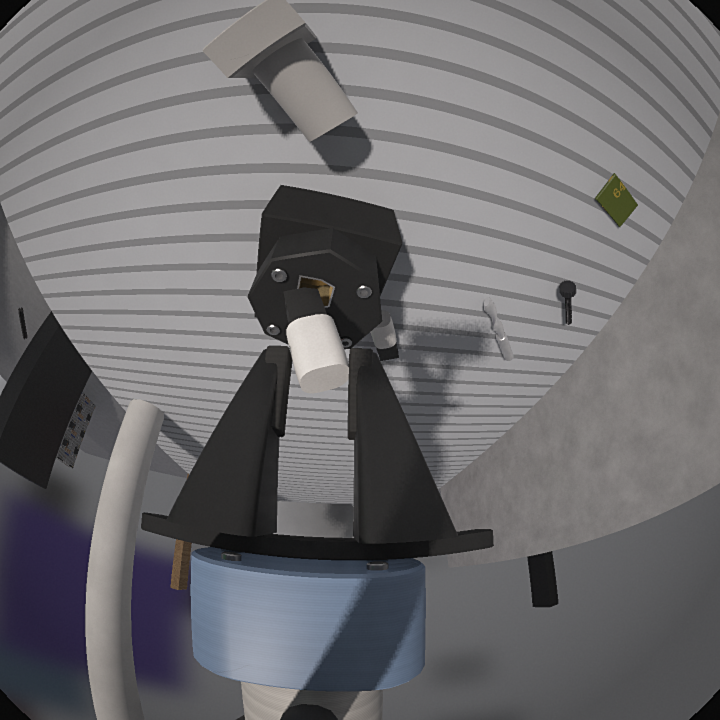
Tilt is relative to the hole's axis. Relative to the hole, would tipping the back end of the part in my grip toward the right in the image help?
No
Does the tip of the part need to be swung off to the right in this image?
Yes.
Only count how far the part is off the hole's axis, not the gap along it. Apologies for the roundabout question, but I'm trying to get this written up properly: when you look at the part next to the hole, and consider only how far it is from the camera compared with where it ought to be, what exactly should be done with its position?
Move it farther from the camera
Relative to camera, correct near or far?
Far
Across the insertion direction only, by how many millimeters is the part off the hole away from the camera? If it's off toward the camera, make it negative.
-1.3 mm
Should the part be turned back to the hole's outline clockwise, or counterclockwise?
clockwise
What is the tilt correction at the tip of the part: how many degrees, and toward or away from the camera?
2° away from the camera
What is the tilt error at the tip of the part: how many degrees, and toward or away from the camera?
2° toward the camera
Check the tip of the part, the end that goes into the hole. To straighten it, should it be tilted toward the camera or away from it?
Away from it
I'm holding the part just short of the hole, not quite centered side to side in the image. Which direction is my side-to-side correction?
Rightward.
